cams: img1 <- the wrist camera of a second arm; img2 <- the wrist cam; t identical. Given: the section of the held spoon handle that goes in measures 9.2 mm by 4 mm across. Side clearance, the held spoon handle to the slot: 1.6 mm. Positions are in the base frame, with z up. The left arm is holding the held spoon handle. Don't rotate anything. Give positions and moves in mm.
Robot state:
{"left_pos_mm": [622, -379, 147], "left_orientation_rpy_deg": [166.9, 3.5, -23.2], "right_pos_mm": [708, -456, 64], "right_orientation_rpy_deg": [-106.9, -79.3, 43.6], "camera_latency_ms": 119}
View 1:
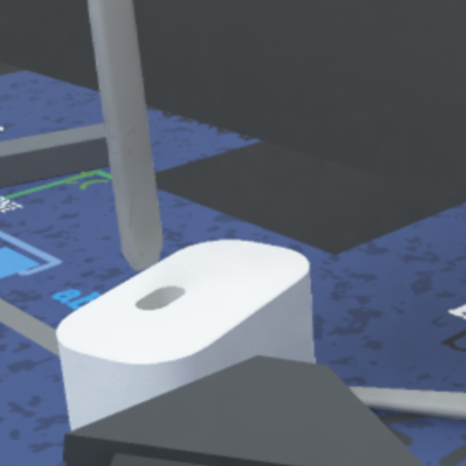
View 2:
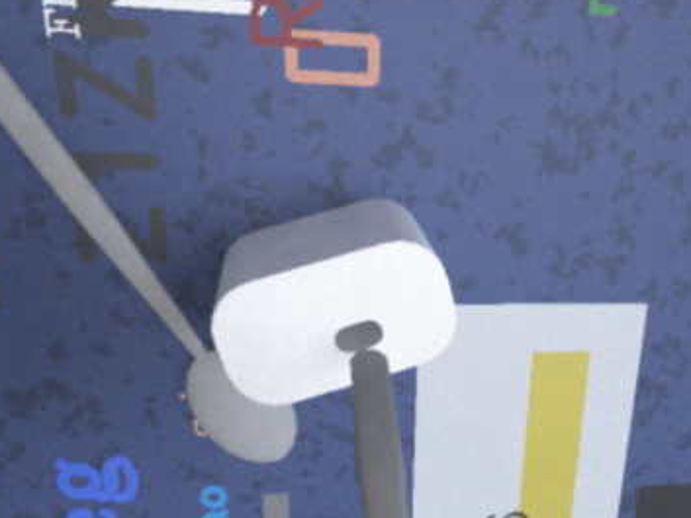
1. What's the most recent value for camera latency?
119 ms
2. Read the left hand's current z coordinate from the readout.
147
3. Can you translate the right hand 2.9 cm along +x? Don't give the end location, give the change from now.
[29, 0, 0]
